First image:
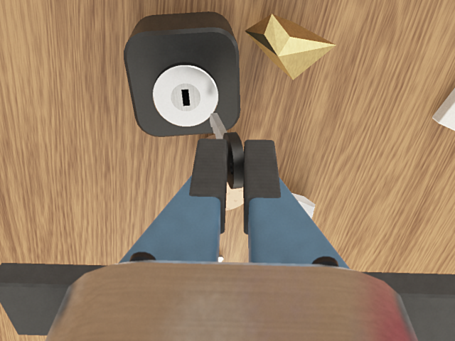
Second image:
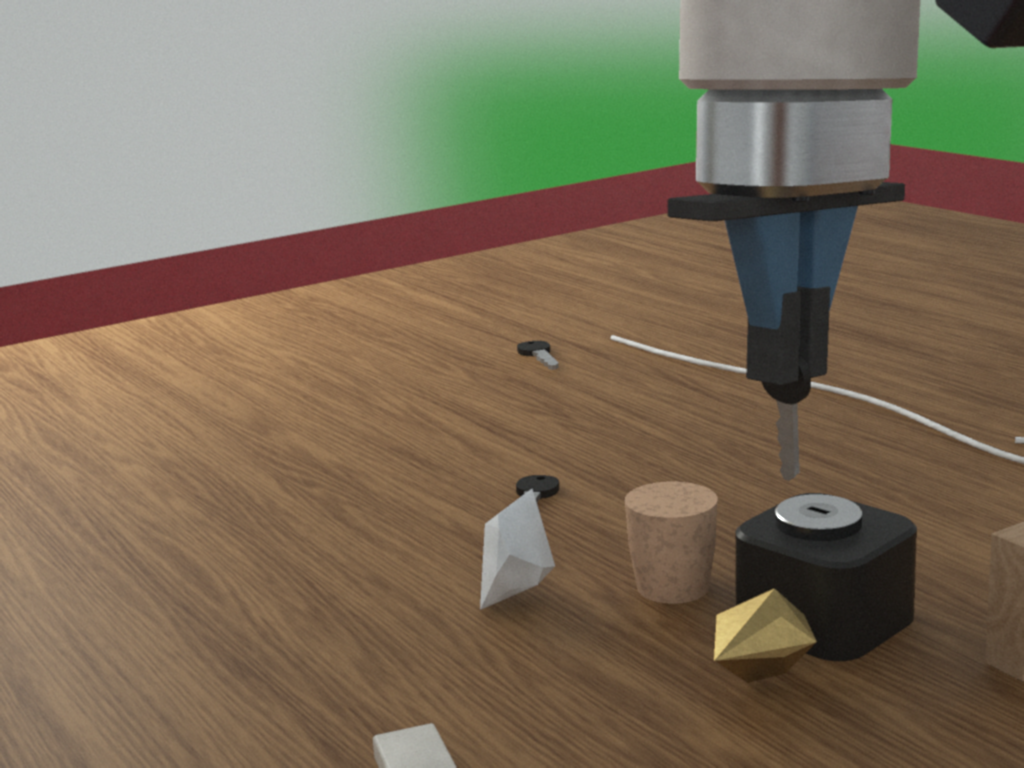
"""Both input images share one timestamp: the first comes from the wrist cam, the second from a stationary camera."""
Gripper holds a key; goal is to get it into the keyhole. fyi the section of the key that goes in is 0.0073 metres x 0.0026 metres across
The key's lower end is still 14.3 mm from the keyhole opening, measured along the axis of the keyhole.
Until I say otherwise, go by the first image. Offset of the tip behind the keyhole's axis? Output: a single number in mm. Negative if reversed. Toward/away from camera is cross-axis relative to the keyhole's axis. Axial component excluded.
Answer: 4.1
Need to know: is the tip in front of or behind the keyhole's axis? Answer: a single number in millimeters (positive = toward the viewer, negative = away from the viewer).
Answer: -4.1
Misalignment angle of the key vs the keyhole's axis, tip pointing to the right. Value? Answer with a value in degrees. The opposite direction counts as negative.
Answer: -8
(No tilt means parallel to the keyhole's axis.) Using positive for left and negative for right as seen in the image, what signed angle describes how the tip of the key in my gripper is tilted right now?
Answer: 8°
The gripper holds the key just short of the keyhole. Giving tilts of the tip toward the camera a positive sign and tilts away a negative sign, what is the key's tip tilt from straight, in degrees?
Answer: -3°
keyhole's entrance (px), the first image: [185, 97]
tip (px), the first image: [212, 118]
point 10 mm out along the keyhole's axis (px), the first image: [185, 106]
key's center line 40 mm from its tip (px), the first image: [233, 162]
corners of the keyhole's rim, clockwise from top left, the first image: [181, 89], [188, 89], [190, 105], [183, 106]
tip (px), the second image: [788, 478]
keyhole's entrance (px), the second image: [818, 510]
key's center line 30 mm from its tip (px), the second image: [785, 399]
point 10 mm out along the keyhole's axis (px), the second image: [818, 483]
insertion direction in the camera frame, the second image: [0.05, 0.95, 0.31]
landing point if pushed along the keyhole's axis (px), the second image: [788, 517]
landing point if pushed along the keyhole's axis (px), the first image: [211, 105]
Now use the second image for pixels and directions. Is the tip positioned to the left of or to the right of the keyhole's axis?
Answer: left
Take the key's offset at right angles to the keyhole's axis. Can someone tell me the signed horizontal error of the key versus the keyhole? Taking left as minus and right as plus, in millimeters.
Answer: -10.1 mm
